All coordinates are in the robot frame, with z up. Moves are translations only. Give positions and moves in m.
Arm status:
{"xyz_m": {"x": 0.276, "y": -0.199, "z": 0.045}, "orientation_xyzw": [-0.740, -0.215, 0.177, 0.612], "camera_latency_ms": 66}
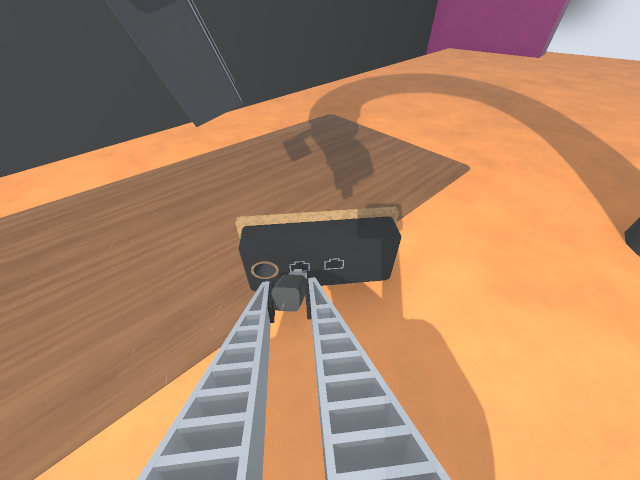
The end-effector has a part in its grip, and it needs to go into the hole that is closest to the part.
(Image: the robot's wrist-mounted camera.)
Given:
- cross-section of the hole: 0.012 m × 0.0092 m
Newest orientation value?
[-0.740, -0.215, 0.177, 0.612]
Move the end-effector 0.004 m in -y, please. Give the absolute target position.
{"x": 0.276, "y": -0.203, "z": 0.045}
